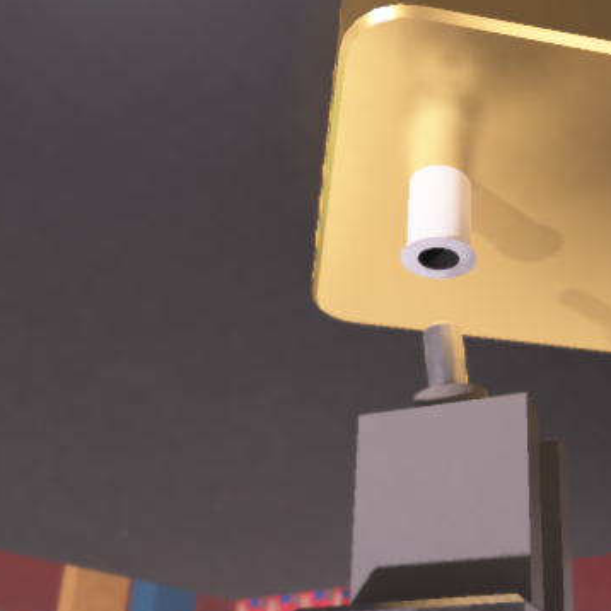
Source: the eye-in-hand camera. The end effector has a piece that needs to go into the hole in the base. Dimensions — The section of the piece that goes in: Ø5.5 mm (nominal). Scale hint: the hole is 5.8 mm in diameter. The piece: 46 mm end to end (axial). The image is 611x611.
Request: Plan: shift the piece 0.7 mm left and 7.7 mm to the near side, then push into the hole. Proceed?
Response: No. Tilt the piece's tail end 7.2° left, pivoting on its tip. Then make that move, and guide it straight in.
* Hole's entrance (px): (438, 258)
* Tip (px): (441, 327)
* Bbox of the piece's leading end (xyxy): [428, 321, 455, 333]
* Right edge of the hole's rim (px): (459, 259)
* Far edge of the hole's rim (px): (438, 269)
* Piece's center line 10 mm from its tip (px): (449, 391)
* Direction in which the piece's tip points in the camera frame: [-0.11, -0.94, 0.33]
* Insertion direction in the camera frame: [0.01, -0.94, 0.35]
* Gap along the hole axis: 6.4 mm
